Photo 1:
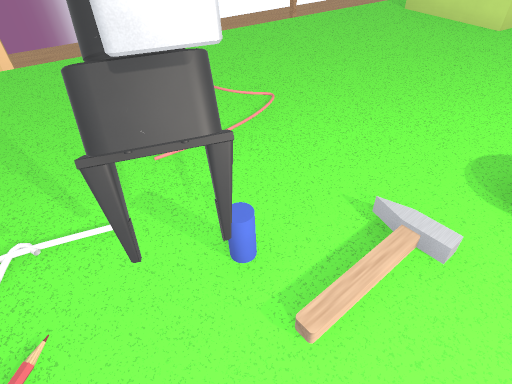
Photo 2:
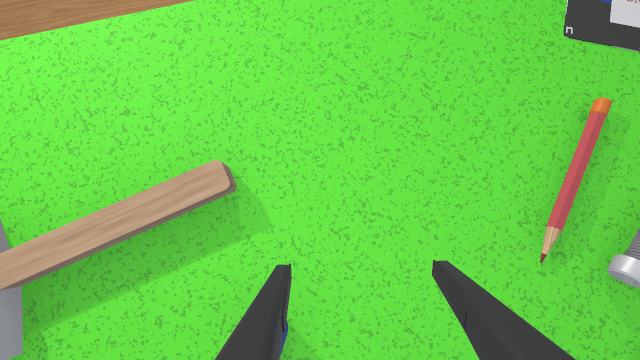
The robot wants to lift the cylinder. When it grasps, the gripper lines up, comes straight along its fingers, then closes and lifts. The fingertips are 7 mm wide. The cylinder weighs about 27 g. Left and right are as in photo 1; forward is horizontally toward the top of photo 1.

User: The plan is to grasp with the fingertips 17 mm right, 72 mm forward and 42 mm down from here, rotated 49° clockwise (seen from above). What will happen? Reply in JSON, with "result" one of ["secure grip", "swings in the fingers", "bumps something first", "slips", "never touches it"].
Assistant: {"result": "bumps something first"}
